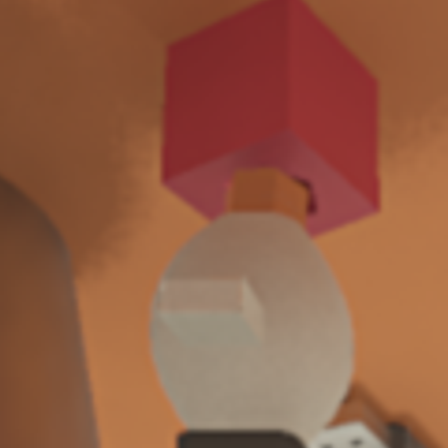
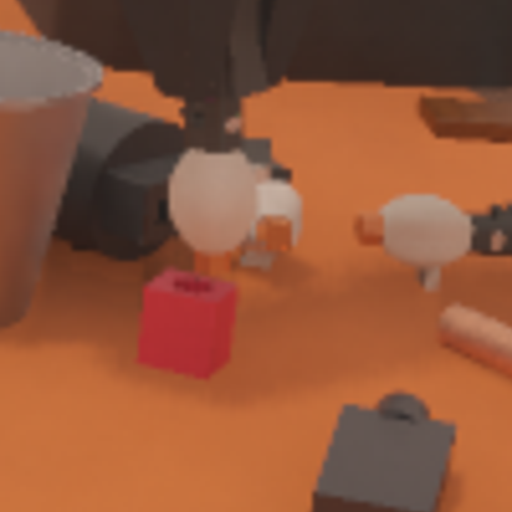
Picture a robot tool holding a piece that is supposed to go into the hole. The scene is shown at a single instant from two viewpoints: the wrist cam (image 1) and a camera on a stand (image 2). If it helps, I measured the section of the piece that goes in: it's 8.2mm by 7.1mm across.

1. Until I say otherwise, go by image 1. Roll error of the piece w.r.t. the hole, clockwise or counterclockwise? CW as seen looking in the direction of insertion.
Clockwise

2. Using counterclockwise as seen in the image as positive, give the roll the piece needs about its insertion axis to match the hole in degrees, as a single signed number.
23

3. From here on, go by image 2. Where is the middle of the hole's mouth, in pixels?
[192, 285]

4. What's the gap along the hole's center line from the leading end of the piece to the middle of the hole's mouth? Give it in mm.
2.9 mm

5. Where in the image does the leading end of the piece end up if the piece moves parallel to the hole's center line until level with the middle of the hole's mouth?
[211, 282]

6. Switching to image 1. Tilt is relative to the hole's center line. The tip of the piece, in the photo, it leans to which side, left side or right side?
right

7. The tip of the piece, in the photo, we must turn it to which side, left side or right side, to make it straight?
left

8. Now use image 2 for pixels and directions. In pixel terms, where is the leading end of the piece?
[213, 270]

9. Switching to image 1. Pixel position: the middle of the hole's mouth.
[272, 198]

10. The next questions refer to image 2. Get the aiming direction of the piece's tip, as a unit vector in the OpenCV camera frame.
[0.01, 0.97, 0.24]

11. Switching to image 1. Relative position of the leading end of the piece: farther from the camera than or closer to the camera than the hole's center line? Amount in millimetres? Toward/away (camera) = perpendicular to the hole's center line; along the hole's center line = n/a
5.2 mm closer

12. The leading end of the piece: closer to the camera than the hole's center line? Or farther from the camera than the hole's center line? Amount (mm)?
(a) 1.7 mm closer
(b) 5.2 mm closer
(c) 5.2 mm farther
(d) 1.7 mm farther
b

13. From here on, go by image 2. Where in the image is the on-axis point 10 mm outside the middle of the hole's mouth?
[197, 241]

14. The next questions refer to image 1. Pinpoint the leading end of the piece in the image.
[267, 189]

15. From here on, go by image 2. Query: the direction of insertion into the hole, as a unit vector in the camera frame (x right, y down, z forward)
[-0.10, 0.96, 0.25]

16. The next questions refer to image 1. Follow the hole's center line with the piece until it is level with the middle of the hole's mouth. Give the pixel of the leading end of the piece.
[267, 164]

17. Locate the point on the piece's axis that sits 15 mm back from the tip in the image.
[256, 325]

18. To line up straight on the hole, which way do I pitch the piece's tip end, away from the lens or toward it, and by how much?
Away from the lens, 5°

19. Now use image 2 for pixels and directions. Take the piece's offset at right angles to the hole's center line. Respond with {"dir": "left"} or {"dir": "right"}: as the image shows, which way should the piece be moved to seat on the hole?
{"dir": "left"}

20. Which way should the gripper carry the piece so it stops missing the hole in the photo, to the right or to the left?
It should carry it to the left.
